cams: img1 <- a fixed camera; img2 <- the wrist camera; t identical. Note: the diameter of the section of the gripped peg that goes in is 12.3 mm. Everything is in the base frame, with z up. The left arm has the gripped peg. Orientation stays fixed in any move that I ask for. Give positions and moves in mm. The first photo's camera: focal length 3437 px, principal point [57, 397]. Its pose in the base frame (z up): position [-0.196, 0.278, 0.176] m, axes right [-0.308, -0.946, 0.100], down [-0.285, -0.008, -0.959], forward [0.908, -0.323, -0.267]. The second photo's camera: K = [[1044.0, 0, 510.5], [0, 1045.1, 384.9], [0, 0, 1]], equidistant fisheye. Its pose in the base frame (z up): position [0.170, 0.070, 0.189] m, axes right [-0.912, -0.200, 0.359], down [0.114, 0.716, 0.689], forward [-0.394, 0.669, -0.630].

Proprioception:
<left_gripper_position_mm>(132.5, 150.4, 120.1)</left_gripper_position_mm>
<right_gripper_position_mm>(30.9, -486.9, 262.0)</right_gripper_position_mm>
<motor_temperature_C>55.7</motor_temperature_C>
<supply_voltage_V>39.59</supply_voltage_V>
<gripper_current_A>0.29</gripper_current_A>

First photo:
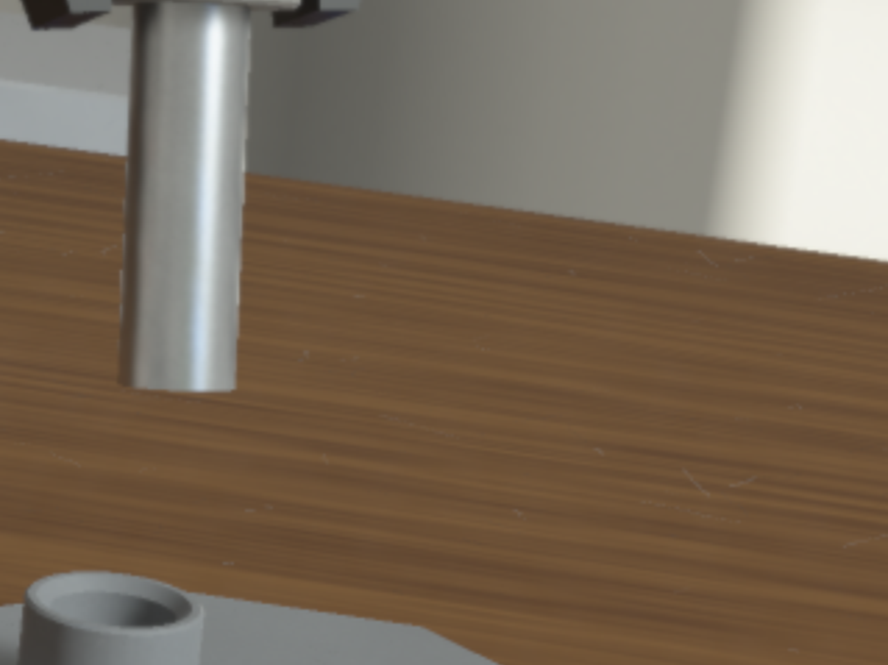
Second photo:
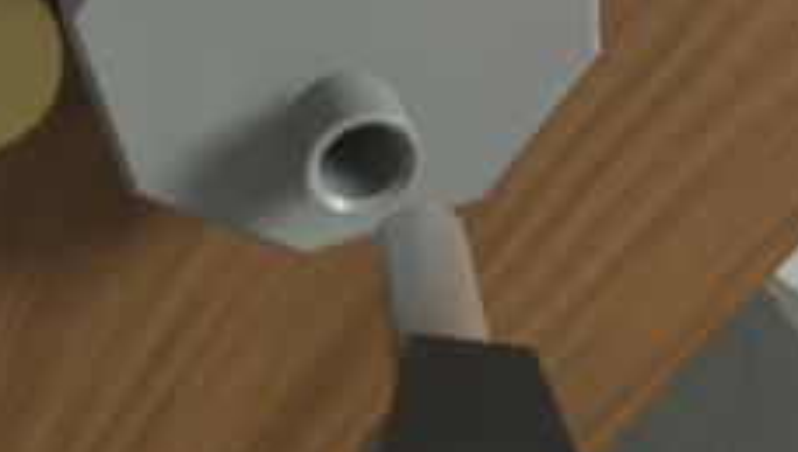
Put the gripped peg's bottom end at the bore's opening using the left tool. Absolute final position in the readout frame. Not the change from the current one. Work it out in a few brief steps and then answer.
Now at (132.5, 150.4, 120.1)
Move by (1.0, 3.8, -23.9)
x: 132.5 + 1.0 = 133.5
y: 150.4 + 3.8 = 154.2
z: 120.1 - 23.9 = 96.2
So: (133.5, 154.2, 96.2)
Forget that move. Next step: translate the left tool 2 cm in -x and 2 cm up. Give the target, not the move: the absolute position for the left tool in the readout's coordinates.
(112.5, 150.4, 140.1)
